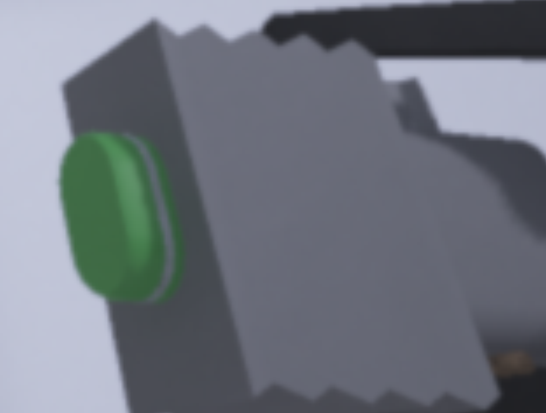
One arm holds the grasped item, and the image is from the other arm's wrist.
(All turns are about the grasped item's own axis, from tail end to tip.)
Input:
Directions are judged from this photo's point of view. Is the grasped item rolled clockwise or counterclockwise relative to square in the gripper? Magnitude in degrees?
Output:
Counterclockwise, 11.7°
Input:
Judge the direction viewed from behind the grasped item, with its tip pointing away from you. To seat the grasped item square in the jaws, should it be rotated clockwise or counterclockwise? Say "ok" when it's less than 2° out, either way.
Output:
Counterclockwise
